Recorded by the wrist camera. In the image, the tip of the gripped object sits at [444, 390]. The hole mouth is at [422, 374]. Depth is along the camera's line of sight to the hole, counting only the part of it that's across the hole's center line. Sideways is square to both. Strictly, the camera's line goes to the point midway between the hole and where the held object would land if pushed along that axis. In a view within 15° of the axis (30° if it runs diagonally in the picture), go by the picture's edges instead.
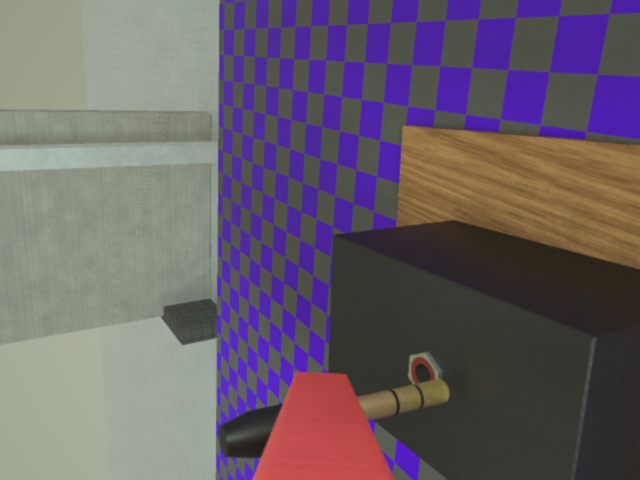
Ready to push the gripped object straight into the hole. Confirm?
No. Tilt the gripped object's tail end 4° toward the bottom of the picture and 5° toward the viewer, pivoting on its tip. Shift the gripped object 6 mm toward the top of the picture and 9 mm away from the viewer. Then guide it straight in.
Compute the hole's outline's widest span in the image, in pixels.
24 px
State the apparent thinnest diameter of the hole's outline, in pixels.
14 px
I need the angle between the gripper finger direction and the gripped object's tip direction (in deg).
65°
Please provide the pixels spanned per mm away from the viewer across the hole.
2.1
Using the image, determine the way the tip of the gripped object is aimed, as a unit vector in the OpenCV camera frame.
[0.90, -0.07, 0.43]
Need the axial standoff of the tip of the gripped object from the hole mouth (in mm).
2 mm
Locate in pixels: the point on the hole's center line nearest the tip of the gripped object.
[417, 376]
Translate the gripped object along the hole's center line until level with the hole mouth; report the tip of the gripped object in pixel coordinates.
[450, 388]
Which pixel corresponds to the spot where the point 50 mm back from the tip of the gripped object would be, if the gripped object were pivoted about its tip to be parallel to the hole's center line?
[282, 443]
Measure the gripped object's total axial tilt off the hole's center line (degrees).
6°
